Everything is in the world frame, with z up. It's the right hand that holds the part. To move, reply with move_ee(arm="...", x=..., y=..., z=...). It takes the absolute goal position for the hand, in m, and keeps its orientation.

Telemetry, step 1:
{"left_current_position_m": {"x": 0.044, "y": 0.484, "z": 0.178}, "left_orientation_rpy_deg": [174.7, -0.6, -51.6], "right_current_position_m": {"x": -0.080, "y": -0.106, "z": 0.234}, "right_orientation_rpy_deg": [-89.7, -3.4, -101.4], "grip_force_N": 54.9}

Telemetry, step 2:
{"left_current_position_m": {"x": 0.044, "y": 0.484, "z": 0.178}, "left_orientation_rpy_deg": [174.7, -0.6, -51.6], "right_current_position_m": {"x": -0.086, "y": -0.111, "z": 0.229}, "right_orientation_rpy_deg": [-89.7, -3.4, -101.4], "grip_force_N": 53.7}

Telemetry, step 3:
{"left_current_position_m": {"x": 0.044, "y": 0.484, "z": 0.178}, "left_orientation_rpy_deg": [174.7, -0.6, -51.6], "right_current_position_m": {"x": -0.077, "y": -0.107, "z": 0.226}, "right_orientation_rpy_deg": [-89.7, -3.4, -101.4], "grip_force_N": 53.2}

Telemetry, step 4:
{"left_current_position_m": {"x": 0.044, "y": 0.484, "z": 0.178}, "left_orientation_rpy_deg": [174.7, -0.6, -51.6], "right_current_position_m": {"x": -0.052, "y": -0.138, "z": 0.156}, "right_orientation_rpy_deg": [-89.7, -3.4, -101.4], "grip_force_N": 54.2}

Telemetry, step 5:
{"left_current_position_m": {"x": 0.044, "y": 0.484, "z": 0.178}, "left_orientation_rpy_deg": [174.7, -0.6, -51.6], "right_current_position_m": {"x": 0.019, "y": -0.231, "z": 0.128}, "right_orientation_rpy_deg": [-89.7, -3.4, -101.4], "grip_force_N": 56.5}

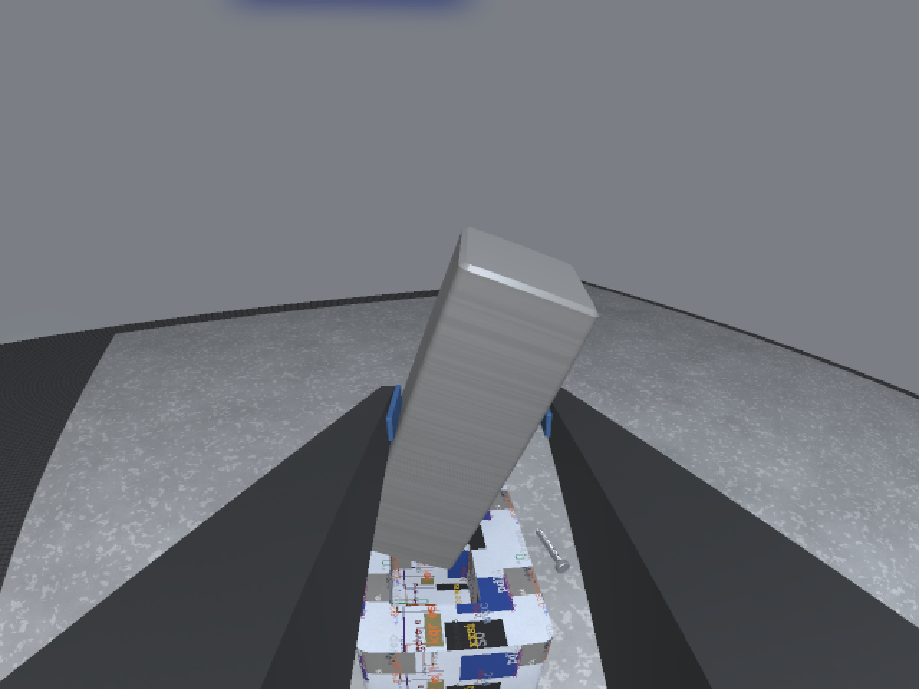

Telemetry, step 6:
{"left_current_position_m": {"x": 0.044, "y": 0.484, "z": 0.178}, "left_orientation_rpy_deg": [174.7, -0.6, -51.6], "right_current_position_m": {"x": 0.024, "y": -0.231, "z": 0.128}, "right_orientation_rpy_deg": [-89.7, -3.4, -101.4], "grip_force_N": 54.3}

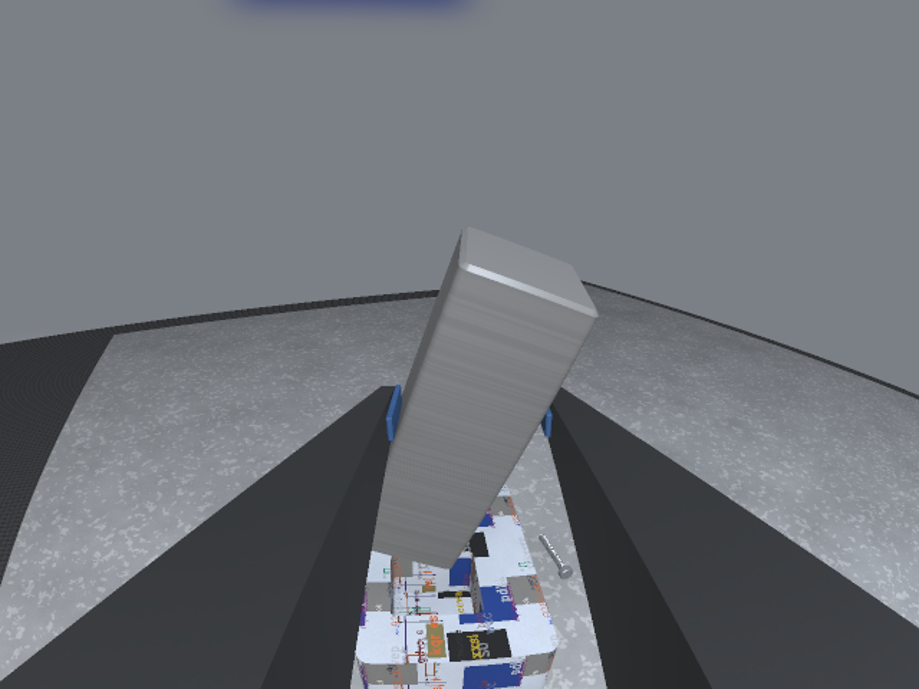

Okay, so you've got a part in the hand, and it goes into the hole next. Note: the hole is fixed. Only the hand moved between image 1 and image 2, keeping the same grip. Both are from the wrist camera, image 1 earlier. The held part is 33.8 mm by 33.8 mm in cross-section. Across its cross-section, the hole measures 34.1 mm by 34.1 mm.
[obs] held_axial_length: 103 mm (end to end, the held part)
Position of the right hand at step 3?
{"x": -0.077, "y": -0.107, "z": 0.226}
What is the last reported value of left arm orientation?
[174.7, -0.6, -51.6]
